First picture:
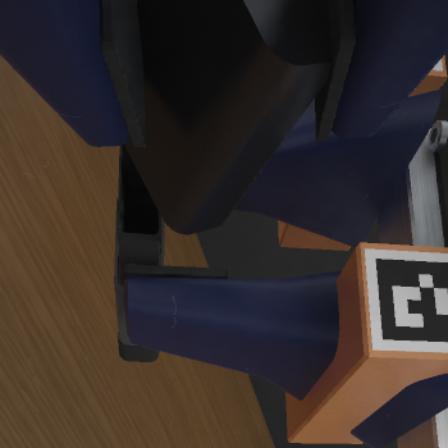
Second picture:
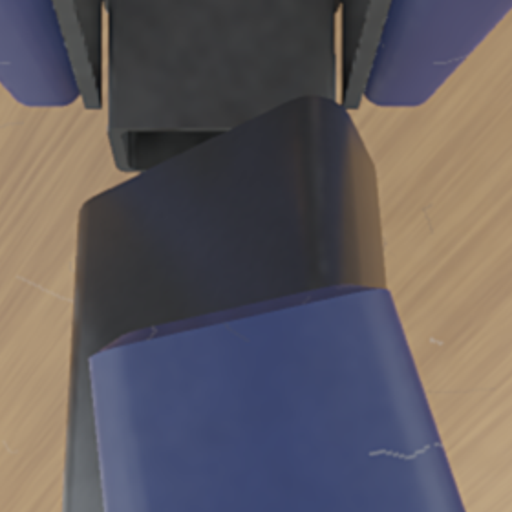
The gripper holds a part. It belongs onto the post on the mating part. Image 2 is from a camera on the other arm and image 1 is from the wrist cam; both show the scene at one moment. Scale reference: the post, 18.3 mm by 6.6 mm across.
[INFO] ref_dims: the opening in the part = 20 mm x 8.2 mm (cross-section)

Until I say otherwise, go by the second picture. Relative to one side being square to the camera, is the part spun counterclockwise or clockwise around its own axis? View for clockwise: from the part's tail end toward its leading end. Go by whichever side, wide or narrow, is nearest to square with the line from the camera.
counterclockwise
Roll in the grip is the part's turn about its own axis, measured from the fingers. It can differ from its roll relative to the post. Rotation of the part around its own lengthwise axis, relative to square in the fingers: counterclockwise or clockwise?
counterclockwise
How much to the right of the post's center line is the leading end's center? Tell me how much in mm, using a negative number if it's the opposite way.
0.0
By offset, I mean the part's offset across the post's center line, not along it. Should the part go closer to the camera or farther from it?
Farther
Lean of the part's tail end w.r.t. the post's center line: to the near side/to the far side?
near side
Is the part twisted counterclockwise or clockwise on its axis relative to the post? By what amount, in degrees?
30° counterclockwise
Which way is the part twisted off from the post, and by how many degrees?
Counterclockwise, 30°
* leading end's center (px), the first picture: (167, 161)
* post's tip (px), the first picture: (140, 187)
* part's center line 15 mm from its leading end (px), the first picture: (207, 79)
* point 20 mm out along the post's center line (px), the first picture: (140, 73)
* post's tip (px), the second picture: (221, 151)
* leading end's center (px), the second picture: (222, 199)
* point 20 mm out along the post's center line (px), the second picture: (221, 390)
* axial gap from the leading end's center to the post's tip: 6.1 mm
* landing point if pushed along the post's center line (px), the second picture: (222, 122)
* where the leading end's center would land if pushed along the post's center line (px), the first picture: (165, 190)
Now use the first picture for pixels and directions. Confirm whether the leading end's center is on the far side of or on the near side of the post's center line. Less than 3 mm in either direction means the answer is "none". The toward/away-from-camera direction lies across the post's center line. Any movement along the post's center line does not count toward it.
none
